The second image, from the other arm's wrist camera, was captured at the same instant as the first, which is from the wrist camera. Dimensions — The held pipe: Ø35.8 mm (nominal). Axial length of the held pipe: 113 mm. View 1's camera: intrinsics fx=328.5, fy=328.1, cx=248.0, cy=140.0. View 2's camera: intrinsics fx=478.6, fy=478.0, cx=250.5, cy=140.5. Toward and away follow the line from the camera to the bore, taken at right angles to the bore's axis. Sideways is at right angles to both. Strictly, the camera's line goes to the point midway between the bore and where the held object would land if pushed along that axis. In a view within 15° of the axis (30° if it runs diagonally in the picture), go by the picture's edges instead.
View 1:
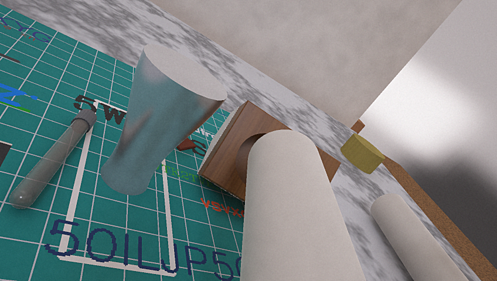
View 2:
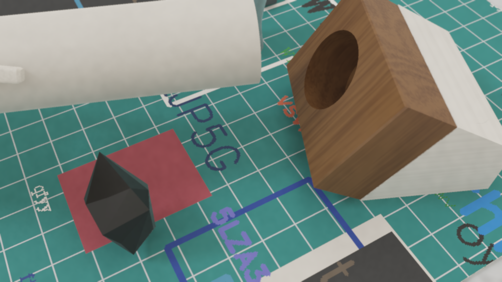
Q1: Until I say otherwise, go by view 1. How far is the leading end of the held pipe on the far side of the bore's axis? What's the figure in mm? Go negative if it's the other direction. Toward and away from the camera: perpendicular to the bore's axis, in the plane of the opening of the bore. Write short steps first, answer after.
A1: View 1: tip at [283, 162], bore at [264, 162]
View 2: tip at [253, 38], bore at [329, 69]
Let g be the gap along the axis, d the offset away from view 1's camera, and s the offset downward in view 1
s ≈ 0.0 mm
In view 1 it looks 9.6 mm out along the axis: 0.28 g + 0.96 d = 9.6
In view 2 it looks 32.6 mm out along the axis: 0.83 g - 0.55 d + 0.02 s = 32.6
Solving: g = 38.5 mm, d = -1.2 mm
Answer: -1.2
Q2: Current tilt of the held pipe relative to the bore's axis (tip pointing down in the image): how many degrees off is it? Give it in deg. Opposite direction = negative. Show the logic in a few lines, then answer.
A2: Tip at [283, 162]
50 mm back along its center line: [292, 227]
If it were straight, that would be at [330, 162]
The difference has a component of 66.6 px down in the image
At about 2.82 px/mm, that's 66.6 / 2.82 = 23.6 mm
Its rear end leans asin(23.6 / 50) = 28° that way, so its tip points up in the image
Answer: -28
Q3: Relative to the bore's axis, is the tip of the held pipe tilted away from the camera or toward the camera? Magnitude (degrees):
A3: Away, 15°
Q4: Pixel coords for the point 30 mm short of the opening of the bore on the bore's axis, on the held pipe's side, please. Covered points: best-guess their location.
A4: [280, 162]
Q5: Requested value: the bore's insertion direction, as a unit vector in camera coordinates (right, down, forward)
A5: [-0.23, 0.06, 0.97]
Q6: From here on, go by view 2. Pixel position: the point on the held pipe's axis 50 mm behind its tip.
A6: [127, 52]
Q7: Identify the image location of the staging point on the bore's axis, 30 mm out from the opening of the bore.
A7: [272, 46]
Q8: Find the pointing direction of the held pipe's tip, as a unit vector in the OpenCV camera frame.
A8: [0.99, -0.13, 0.09]
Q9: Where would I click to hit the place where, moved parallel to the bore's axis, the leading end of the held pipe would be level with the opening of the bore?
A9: [328, 69]
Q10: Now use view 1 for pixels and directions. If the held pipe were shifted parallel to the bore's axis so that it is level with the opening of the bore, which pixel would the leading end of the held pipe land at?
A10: [262, 162]
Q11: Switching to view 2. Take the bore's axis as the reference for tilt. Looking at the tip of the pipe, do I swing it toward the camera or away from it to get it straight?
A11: Away
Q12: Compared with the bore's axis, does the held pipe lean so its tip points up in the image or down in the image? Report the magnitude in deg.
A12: Up, 28°
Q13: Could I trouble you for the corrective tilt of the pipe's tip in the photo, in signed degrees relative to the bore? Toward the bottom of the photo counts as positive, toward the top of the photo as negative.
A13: +28°
